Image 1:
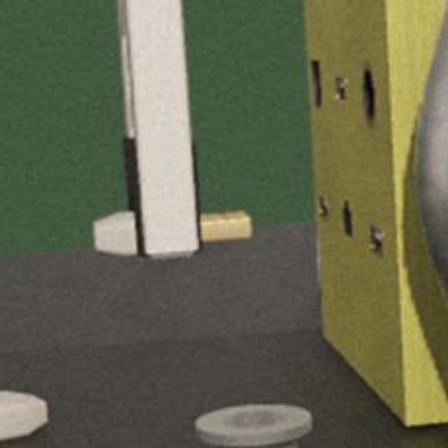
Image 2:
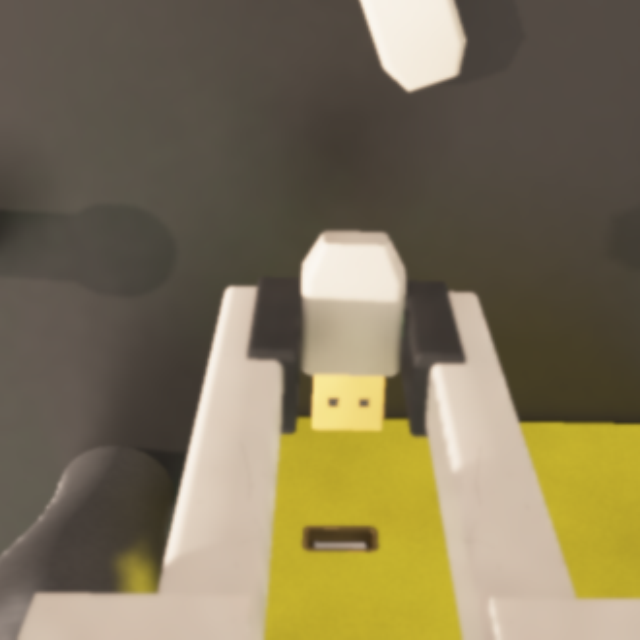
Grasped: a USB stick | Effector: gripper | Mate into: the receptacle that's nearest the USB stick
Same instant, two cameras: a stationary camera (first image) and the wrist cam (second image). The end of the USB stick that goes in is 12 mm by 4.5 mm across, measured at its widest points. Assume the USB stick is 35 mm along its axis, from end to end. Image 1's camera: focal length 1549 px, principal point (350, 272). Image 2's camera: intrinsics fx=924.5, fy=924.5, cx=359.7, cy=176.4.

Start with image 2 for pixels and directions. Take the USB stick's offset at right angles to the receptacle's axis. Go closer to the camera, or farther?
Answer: Farther.

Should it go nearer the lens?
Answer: No
